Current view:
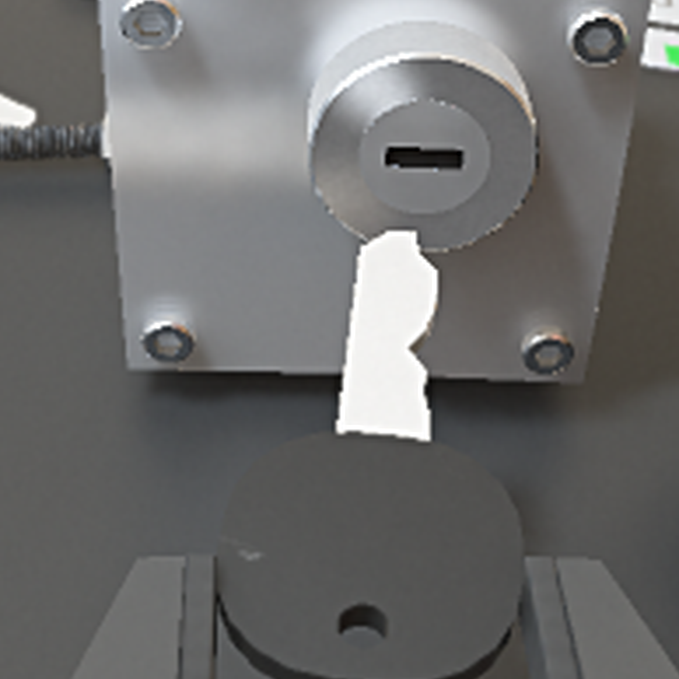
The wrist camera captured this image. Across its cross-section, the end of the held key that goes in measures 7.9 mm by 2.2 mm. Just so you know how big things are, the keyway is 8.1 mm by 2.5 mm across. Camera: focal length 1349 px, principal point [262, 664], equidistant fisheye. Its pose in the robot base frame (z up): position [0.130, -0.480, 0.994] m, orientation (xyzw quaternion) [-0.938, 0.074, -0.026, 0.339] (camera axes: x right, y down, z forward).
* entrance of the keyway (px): [424, 158]
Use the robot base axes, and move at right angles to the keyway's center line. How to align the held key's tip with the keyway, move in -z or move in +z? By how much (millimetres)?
2.2 mm +z
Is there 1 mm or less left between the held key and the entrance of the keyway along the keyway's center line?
no
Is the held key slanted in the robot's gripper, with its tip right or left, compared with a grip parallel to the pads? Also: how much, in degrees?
8° right
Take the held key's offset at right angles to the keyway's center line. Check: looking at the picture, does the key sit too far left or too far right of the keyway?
Too far left
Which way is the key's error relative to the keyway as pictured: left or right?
Left
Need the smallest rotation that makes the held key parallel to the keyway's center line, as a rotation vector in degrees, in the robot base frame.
[-9, 2, 6]
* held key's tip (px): [402, 239]
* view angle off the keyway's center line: 29°
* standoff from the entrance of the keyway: 13.1 mm
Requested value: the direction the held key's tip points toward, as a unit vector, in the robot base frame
[0.28, 0.95, 0.16]
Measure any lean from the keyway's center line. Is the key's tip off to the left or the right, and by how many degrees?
The right, 7°
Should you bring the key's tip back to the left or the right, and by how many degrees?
The left, 7°
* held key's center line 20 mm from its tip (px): [388, 388]
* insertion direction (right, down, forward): [0.04, -0.77, 0.64]
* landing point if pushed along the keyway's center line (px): [397, 174]
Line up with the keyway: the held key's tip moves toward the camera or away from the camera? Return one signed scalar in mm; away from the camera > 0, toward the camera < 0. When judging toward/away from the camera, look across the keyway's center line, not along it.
-1.7
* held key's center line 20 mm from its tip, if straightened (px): [412, 362]
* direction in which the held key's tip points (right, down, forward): [0.13, -0.86, 0.50]
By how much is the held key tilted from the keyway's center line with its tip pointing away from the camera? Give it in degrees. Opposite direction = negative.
-8
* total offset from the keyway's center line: 3.5 mm
